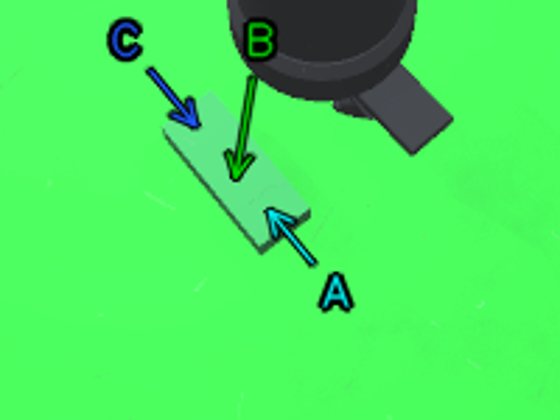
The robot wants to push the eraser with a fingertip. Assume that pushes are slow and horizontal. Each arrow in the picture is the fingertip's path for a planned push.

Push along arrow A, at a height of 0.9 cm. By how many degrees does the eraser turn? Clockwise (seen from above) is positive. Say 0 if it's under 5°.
0
